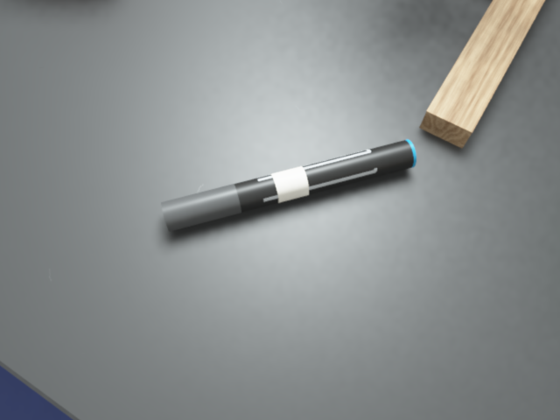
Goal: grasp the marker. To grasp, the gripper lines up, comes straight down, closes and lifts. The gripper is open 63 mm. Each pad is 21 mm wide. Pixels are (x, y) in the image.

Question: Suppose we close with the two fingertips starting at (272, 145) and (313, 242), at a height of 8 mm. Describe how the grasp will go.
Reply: It's held firmly, and lifts cleanly.
